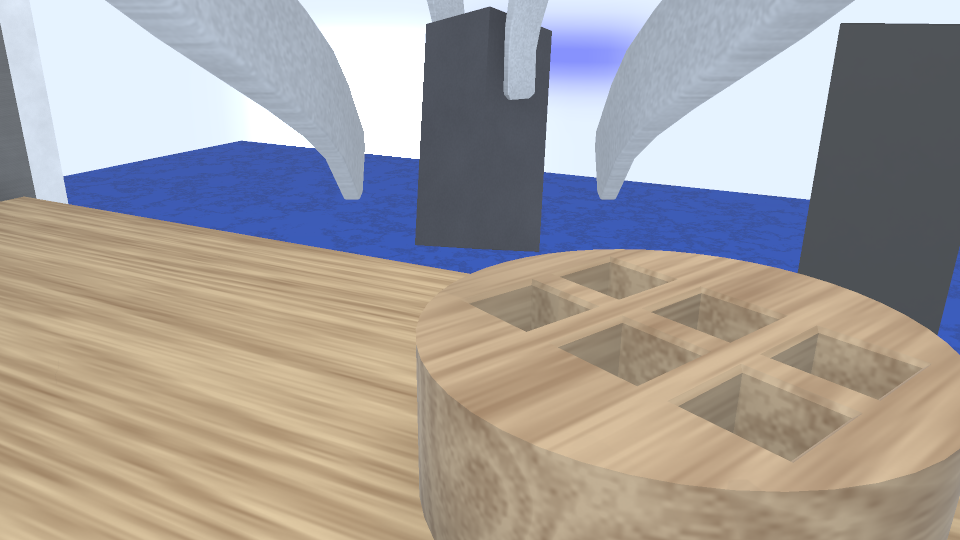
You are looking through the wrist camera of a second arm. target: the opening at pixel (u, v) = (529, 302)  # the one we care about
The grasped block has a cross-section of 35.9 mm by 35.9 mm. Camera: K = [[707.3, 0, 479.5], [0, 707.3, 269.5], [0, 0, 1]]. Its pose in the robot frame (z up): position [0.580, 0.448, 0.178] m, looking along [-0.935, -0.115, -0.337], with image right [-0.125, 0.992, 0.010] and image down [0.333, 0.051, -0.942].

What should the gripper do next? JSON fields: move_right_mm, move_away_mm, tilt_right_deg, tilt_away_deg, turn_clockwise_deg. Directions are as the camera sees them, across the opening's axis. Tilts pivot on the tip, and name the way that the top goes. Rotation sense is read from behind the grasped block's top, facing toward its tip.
{"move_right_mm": 22.1, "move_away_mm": -0.7, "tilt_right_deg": -2, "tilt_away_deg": -18, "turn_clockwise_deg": 5}
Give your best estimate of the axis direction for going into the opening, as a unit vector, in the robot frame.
[0.00, 0.00, -1.00]
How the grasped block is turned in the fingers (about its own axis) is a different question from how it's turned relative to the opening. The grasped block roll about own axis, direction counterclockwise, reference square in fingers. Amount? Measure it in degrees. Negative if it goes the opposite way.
4.1
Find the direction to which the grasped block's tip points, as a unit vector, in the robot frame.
[0.30, -0.01, -0.95]
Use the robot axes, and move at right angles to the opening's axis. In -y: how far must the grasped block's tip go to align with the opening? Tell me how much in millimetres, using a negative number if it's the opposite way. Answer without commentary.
-22.1
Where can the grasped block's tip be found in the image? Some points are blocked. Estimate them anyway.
[477, 248]
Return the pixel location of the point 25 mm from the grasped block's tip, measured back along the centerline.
[480, 187]
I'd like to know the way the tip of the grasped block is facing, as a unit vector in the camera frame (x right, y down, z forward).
[-0.05, 1.00, 0.04]
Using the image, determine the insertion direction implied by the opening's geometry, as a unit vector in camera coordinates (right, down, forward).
[-0.01, 0.94, 0.34]
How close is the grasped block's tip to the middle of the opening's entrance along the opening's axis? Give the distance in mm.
23.1 mm
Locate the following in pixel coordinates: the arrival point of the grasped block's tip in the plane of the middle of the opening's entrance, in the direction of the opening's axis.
[476, 301]
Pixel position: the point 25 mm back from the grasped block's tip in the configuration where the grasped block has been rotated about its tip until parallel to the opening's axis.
[477, 188]
